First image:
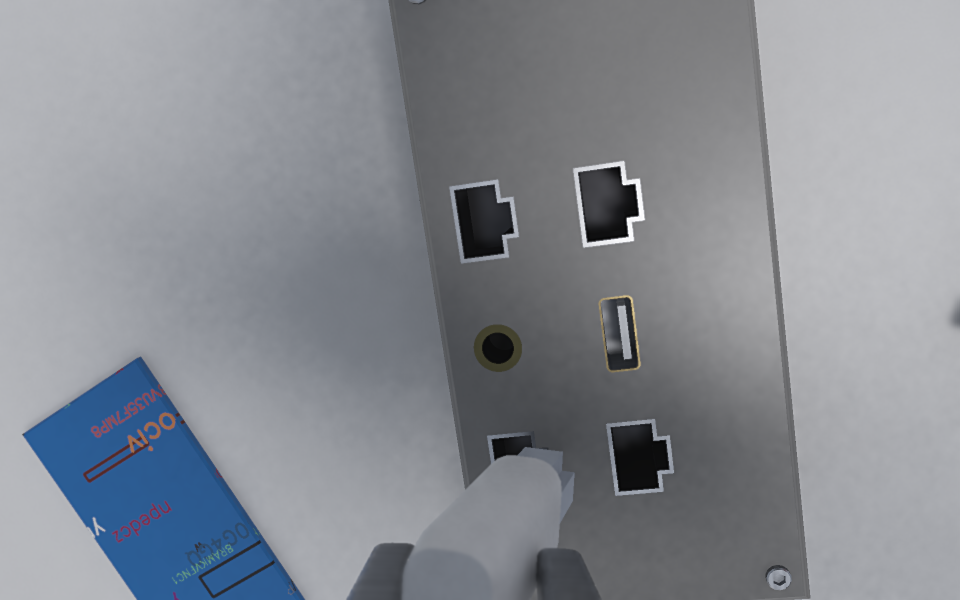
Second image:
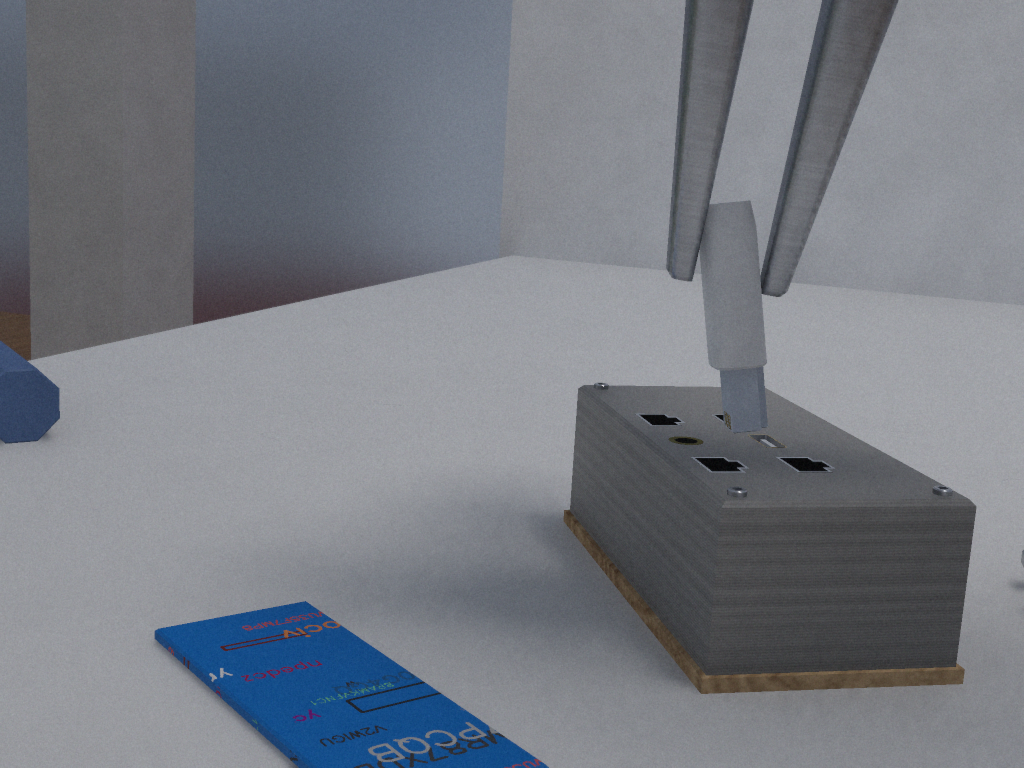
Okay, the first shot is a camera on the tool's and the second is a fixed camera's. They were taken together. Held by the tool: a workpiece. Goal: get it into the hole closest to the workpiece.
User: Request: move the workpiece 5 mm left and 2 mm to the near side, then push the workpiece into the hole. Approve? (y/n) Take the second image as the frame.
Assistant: No. Tilt the workpiece's back end 9.5° right and 2.8° to the near side, pivoting on its leading end. Twist it 10.4° counterclockwise, as seen from its back end. Then make that move, and push it straight in.
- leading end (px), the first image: (542, 481)
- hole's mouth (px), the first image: (515, 468)
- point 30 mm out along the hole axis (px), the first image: (497, 541)
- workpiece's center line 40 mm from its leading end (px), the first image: (477, 570)
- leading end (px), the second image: (742, 428)
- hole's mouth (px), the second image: (717, 464)
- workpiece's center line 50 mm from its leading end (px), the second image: (725, 215)
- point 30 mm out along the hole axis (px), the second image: (728, 339)
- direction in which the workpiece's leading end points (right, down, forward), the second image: [0.10, 0.99, 0.12]
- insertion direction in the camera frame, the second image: [-0.06, 0.98, 0.20]
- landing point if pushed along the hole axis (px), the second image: (739, 464)
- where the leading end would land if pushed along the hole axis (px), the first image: (545, 463)
